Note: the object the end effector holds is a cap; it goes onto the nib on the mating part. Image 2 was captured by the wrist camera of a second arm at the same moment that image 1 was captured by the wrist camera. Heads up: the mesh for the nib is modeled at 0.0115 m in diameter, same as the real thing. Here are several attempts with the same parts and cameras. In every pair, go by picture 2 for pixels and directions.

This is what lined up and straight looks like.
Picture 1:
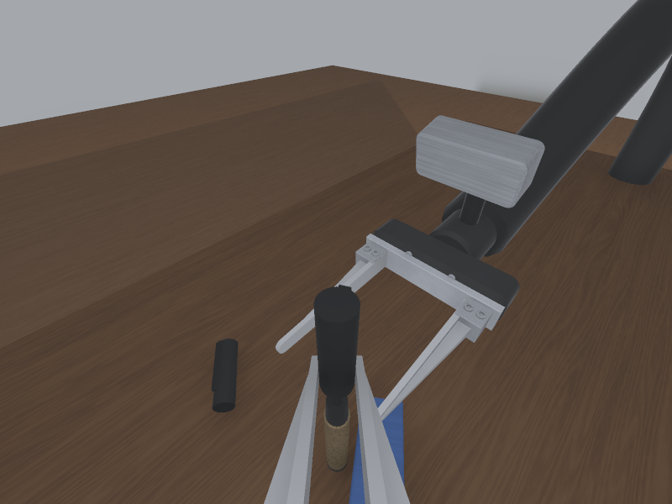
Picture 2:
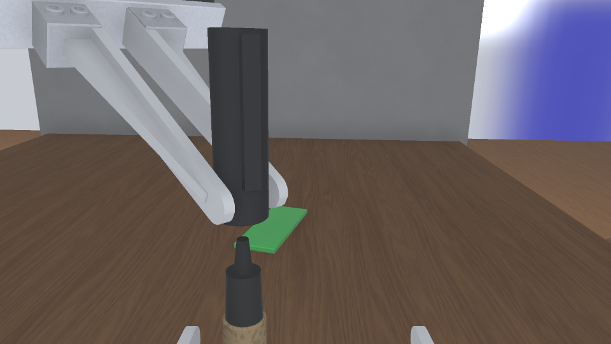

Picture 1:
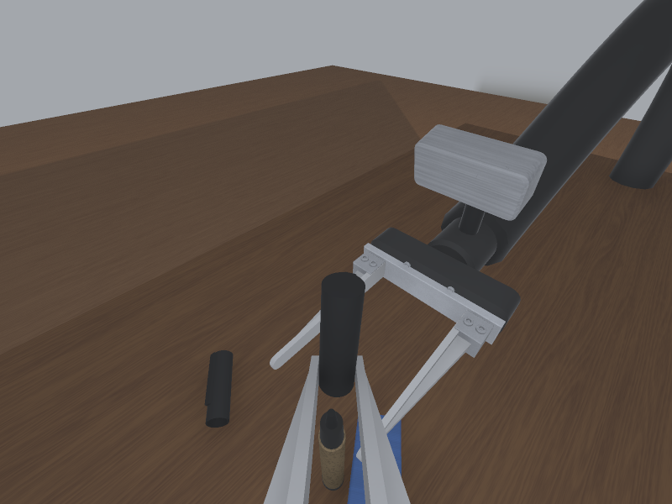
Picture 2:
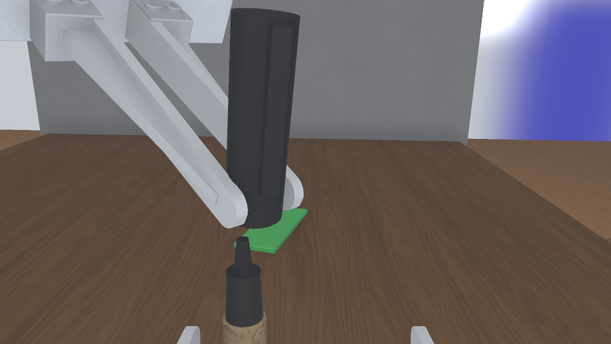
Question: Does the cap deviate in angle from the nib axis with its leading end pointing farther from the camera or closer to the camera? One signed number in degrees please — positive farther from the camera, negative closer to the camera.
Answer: 10
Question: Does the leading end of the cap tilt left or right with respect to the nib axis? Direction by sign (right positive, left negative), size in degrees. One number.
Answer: -4
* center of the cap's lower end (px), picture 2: [253, 213]
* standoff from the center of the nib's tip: 11 mm

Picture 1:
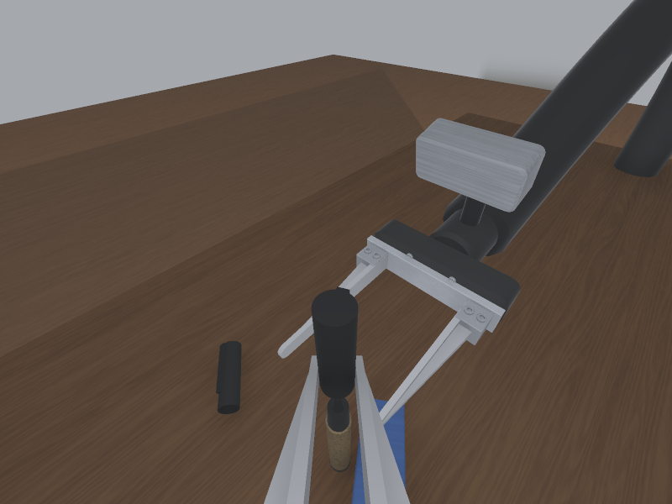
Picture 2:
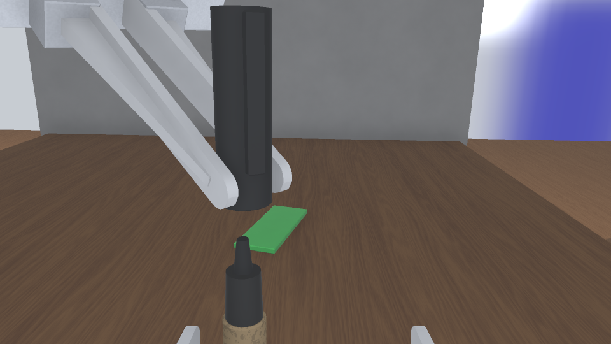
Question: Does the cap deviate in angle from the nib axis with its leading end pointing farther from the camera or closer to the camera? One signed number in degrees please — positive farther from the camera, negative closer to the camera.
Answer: 0
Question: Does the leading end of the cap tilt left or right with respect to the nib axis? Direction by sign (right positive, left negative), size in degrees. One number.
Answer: 0
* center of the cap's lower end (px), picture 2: [245, 201]
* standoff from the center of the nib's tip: 12 mm
